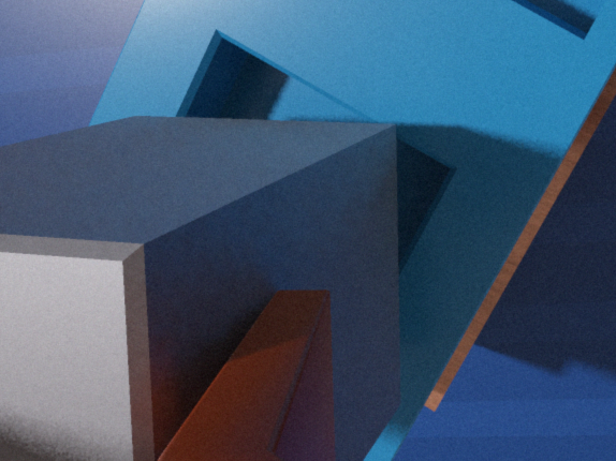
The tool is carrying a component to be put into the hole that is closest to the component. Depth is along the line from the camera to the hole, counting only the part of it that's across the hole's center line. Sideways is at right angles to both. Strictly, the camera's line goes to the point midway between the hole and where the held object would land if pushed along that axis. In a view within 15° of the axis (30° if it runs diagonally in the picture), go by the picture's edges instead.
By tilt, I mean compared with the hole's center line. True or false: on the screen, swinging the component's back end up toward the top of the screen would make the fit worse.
True
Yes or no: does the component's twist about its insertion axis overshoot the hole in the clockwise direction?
No
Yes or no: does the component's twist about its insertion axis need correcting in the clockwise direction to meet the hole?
Yes
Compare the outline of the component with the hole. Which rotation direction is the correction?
Clockwise
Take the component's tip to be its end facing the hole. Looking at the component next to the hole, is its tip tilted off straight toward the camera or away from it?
Its tip is tilted off toward the camera.
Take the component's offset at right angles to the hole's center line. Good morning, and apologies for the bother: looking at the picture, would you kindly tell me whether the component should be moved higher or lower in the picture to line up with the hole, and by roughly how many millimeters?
Higher, by 4.3 mm
